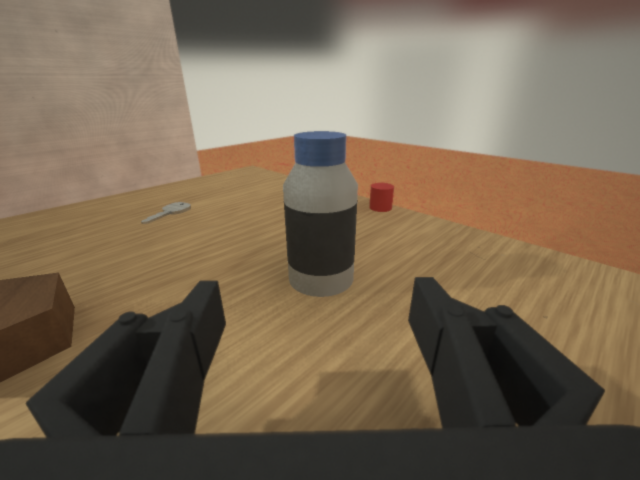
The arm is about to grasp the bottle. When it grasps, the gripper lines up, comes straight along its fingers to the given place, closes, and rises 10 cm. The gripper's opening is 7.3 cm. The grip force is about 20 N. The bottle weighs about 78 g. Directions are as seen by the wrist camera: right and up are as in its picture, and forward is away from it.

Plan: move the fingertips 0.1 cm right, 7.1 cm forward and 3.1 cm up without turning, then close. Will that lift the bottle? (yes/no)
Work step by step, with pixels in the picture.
Open fingertips: (259, 228) and (378, 226)
Their height above the table: 3.5 cm
Way in: clear.
The fingers overlap it by 2.3 cm from their tips.
Width at the pads: 4.1 cm
Once gripped, the pads press on it head-on.
Weight: about 78 g
Center of mass: (320, 222)
The pads can hold that.
Answer: yes

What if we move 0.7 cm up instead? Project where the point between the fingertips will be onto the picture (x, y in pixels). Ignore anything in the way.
(317, 282)

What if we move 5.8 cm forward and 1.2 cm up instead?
(318, 259)

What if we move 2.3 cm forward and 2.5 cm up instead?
(317, 236)

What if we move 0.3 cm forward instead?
(317, 300)
